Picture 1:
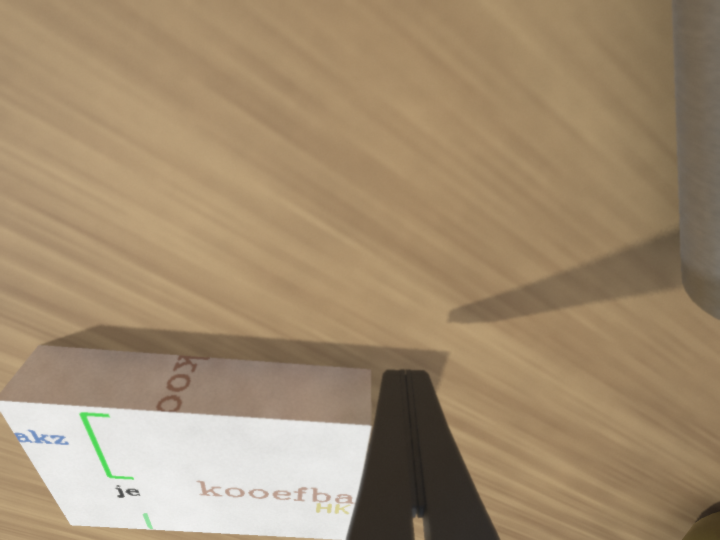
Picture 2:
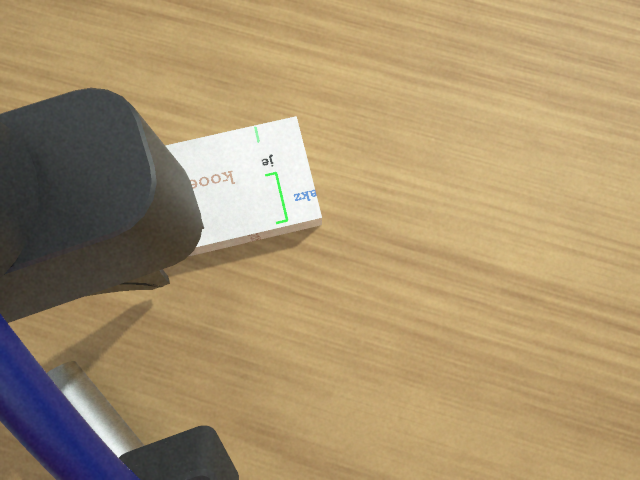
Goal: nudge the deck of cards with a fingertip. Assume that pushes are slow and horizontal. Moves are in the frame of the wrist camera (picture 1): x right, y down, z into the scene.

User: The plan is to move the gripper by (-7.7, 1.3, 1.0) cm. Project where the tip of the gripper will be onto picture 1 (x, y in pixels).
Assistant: (125, 411)

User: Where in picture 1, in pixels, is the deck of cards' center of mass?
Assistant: (210, 452)

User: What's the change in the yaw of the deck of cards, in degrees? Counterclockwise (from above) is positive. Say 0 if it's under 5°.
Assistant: 11
